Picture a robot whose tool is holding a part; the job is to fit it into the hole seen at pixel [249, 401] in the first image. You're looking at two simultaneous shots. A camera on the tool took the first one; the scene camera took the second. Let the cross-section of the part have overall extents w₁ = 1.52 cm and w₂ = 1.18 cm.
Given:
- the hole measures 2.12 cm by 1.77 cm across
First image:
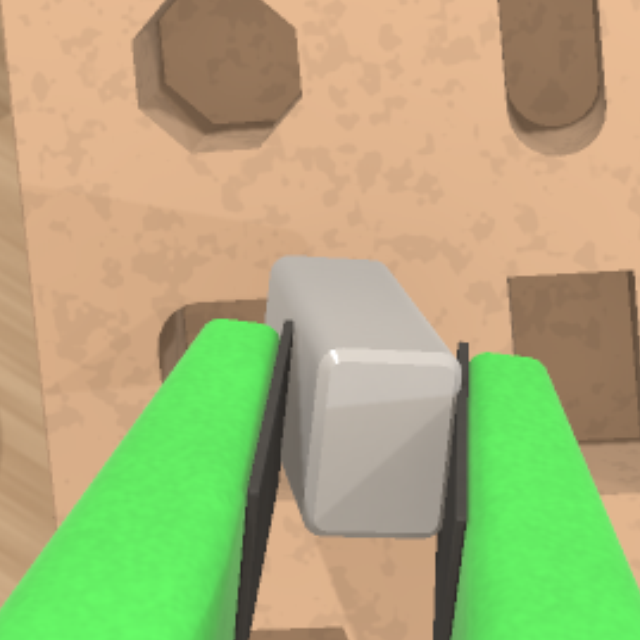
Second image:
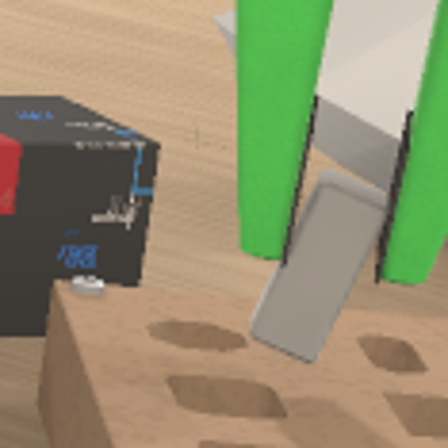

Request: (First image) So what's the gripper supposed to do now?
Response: Swing the part's tail end 14.9° left and 6.9° away from the camera, pivoting on its tip. Roll it 11.6° counterclockwise, as seen from its tail end. Move the part 4.6 mm left and 12.2 mm away from the camera. Then guide it straight in.

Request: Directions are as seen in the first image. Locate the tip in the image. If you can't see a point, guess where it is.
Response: (322, 333)

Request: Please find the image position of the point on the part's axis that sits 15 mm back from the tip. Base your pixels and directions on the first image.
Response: (352, 388)

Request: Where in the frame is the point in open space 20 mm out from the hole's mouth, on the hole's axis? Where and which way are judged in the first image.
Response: (214, 489)

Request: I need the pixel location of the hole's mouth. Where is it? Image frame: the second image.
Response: (226, 396)

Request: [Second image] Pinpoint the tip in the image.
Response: (281, 343)

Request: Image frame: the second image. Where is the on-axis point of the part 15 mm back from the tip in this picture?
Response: (321, 260)

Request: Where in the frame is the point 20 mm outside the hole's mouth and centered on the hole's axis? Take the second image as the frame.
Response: (245, 277)

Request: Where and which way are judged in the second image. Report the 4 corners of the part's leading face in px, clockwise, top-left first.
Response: (253, 321), (310, 347), (309, 365), (251, 338)

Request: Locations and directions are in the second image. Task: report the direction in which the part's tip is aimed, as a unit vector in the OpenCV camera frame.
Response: [-0.37, 0.88, 0.30]

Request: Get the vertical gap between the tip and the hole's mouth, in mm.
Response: 7.2

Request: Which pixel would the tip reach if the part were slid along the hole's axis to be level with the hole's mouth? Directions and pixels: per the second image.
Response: (274, 385)

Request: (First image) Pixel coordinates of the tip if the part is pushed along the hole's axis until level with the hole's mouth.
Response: (330, 308)
